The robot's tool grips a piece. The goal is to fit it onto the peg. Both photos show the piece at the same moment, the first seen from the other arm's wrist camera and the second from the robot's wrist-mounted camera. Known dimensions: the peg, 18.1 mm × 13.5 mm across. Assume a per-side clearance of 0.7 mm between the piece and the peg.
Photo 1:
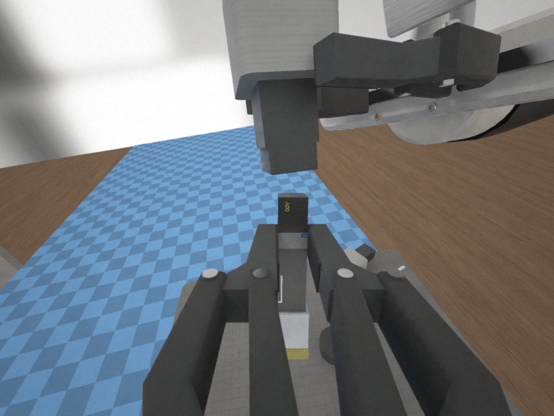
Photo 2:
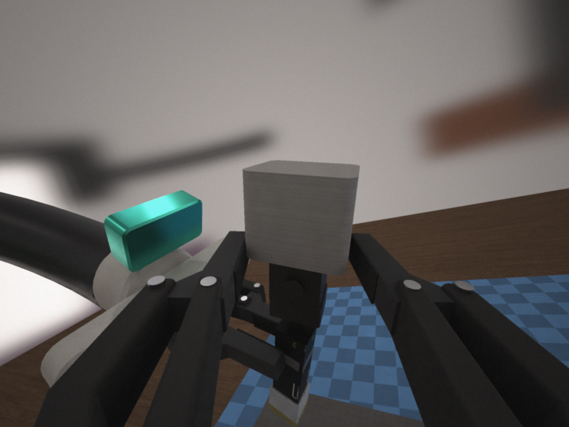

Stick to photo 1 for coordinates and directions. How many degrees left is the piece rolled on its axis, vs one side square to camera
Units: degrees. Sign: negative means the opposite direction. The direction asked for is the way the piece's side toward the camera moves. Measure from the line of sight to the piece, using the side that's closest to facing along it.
-15
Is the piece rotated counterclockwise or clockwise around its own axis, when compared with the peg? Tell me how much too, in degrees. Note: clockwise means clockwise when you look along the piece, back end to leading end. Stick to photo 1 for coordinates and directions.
12° counterclockwise
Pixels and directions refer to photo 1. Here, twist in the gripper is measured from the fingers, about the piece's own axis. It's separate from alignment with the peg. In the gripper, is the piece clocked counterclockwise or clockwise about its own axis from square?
clockwise
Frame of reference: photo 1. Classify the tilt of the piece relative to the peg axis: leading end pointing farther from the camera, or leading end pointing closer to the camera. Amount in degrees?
6° farther
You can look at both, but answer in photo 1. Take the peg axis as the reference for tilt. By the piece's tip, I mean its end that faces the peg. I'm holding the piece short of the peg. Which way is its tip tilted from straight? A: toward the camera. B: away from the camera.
B
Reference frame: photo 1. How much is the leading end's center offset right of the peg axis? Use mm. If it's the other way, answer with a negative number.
-2.2
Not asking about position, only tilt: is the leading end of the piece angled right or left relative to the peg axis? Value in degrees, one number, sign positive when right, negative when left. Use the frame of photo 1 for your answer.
6
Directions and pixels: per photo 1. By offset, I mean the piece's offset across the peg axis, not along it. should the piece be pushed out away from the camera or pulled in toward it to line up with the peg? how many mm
pushed out away from the camera, 1.0 mm
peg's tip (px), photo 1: (291, 195)
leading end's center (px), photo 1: (287, 169)
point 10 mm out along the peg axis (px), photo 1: (292, 174)
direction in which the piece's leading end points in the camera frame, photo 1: [0.10, 0.96, 0.26]
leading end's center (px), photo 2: (298, 307)
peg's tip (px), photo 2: (296, 327)
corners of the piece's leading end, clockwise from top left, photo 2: (281, 290), (326, 300), (319, 329), (268, 315)
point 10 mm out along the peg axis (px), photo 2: (297, 314)
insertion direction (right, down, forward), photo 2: [-0.04, 0.89, 0.46]
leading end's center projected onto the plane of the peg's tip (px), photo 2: (296, 323)
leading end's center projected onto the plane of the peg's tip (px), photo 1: (287, 195)
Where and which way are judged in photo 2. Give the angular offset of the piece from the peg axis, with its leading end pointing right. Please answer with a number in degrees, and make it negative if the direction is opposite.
3
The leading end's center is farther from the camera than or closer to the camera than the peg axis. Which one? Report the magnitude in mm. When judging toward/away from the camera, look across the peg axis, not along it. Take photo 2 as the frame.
2.4 mm farther
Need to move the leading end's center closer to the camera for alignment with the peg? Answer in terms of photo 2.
yes
